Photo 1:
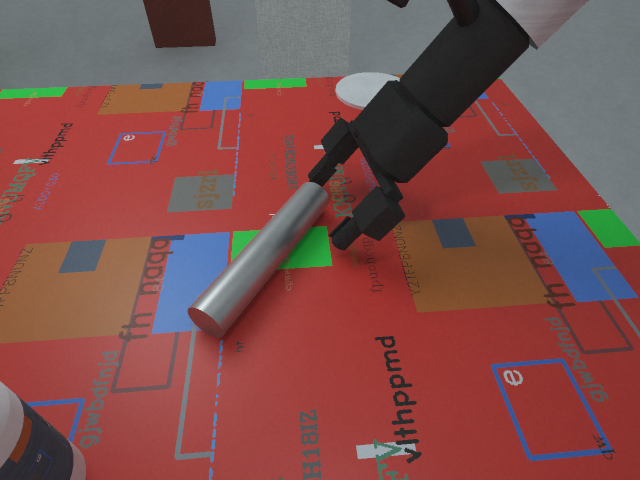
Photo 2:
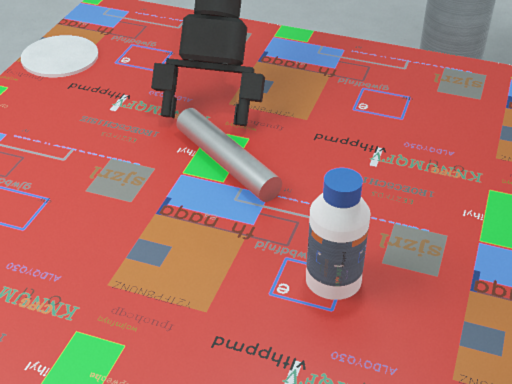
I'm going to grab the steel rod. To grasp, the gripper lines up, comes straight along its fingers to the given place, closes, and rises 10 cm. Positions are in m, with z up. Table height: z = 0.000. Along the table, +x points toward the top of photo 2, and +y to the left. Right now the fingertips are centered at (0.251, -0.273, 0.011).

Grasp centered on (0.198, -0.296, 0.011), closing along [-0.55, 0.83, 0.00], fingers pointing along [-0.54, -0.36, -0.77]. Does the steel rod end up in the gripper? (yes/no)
yes
